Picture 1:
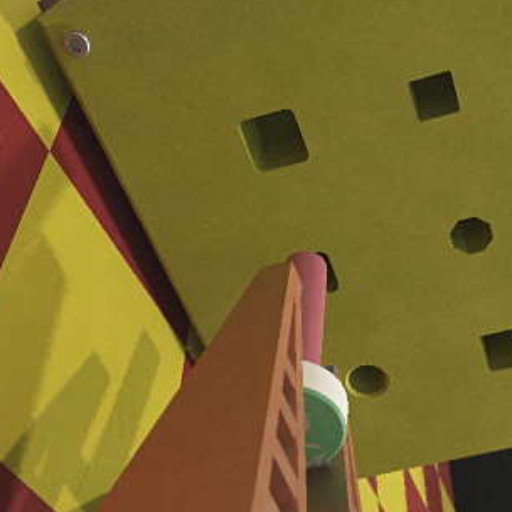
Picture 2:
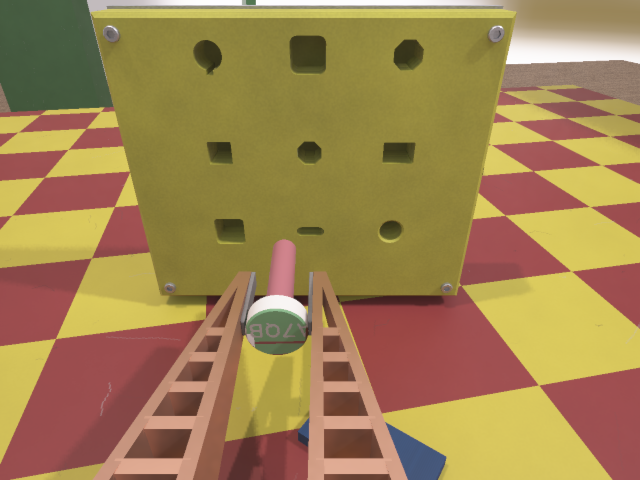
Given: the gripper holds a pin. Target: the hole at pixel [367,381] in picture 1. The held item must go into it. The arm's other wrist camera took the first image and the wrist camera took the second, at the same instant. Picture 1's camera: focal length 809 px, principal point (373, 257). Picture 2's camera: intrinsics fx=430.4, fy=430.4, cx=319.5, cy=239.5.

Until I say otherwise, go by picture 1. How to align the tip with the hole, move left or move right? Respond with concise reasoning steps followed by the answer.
Tip at (305, 266), hole at (367, 381)
Gap along the axis ≈ 10.8 mm
Pushed straight in, it lands at (309, 236)
Its miss has a component of 65.9 px left
Scale that way ≈ 4.83 px/mm
Offset = 65.9 / 4.83 = 13.6 mm
=> right

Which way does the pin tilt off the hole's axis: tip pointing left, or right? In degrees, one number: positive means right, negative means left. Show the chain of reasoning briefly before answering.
Tip at (305, 266)
10 mm back along its center line: (302, 298)
If it were straight, that would be at (301, 297)
The difference has a component of 0.6 px right
At about 5.79 px/mm, that's 0.6 / 5.79 = 0.1 mm
Its back end leans asin(0.1 / 10) = 1° that way, so its tip points left
=> -1

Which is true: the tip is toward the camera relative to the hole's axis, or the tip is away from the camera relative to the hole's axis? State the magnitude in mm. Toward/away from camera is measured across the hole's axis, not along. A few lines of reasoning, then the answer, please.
Picture 1: tip at (305, 266), hole at (367, 381)
Picture 2: tip at (284, 248), hole at (390, 231)
Let g be the gap along the axis, d the offset away from picture 1's camera, and s the offset to the right in picture 1
s ≈ -13.6 mm
In picture 1 it looks -20.8 mm out along the axis: 0.65 g + 0.76 d + 0.04 s = -20.8
In picture 2 it looks -36.5 mm across the axis (right is positive): 0.78 d + 0.62 s = -36.5
Solving: g = 10.9 mm, d = -36.0 mm
=> toward, 36.0 mm
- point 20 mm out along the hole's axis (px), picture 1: (366, 448)
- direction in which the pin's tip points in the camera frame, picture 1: [-0.01, -0.54, 0.84]
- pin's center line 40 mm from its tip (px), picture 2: (277, 328)
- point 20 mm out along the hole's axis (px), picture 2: (399, 262)
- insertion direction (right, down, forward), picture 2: [0.00, -0.53, 0.85]
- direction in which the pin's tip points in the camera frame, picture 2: [-0.02, -0.52, 0.85]
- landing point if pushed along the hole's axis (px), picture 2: (286, 232)
